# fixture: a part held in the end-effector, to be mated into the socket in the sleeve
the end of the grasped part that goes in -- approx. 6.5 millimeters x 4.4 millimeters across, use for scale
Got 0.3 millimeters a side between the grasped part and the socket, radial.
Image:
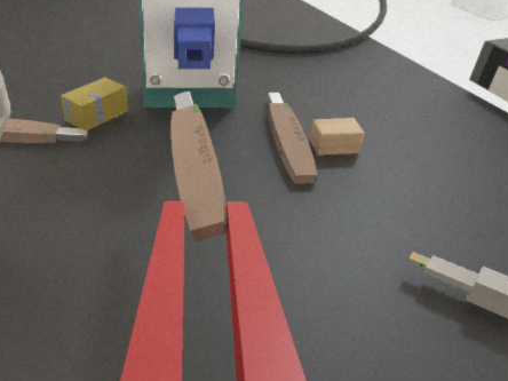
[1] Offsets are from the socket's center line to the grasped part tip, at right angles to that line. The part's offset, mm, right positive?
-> -4.7 mm

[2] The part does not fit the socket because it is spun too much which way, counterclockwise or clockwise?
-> counterclockwise

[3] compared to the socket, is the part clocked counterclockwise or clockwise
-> counterclockwise

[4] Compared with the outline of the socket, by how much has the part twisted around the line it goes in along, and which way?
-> Anticlockwise, 17.3°.

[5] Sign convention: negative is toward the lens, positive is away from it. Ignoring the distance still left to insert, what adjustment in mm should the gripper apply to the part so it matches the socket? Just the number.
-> -4.9

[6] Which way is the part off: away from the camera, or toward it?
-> away

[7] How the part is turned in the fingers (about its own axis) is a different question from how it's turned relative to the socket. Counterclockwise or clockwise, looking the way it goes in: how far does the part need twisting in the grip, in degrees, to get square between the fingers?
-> clockwise, 17.3 degrees

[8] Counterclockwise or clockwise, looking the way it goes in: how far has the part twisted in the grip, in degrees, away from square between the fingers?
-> counterclockwise, 17.3 degrees

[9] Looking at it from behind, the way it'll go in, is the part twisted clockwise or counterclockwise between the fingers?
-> counterclockwise

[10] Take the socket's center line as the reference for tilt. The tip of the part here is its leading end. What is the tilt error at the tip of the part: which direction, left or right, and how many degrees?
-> Left, 5.6°
